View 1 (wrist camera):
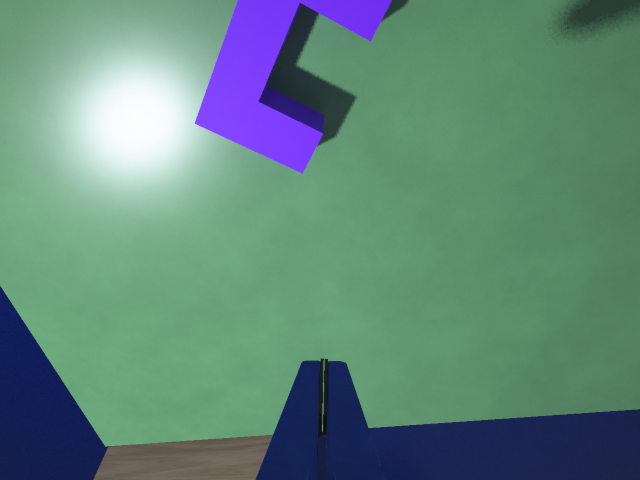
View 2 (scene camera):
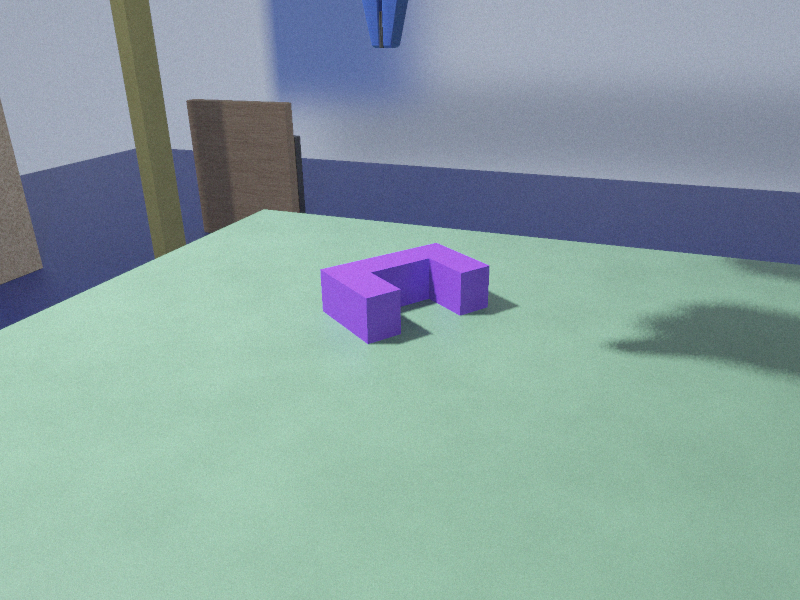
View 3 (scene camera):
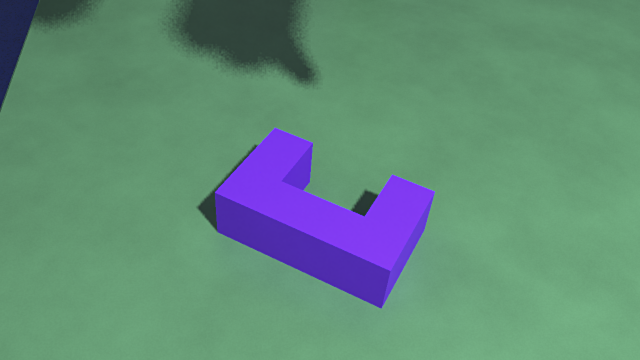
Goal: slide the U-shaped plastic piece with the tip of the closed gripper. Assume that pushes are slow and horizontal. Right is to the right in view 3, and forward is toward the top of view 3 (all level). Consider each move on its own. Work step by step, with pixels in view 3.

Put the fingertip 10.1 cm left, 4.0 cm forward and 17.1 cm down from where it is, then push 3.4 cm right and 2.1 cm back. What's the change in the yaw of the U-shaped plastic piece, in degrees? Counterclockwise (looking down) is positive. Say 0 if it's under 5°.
Center of mass: [320, 218]
Path: [248, 149] to [301, 175]
Looking along the push, its line passes 3.1 cm left of the center of mass.
Pushing on the left turns it clockwise.
Answer: -12

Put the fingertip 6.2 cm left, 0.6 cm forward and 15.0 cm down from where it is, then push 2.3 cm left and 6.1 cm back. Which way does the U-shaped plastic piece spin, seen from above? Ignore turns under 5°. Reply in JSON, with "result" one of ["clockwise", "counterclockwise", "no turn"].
Center of mass: [320, 218]
Path: [313, 166] to [266, 248]
Looking along the push, its line passes 1.5 cm right of the center of mass.
Pushing on the right turns it counterclockwise.
Answer: {"result": "counterclockwise"}

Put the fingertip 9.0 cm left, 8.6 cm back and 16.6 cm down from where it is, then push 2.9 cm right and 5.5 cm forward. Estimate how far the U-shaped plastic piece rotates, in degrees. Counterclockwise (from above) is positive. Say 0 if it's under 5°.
Center of mass: [320, 218]
Path: [250, 317] to [311, 233]
Looking along the push, its line passes 0.1 cm left of the center of mass.
That leaves almost no lever to turn it.
Answer: 0

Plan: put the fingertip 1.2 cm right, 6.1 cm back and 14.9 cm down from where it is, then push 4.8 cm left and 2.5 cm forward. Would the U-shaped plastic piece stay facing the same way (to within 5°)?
Center of mass: [320, 218]
Path: [459, 264] to [362, 222]
Looking along the push, its line passes 0.1 cm left of the center of mass.
That leaves almost no lever to turn it.
Answer: Yes

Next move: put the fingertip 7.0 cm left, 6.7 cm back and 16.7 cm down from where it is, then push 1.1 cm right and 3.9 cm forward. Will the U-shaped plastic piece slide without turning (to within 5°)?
Center of mass: [320, 218]
Path: [293, 287] to [315, 230]
Looking along the push, its line passes 0.1 cm left of the center of mass.
That leaves almost no lever to turn it.
Answer: Yes
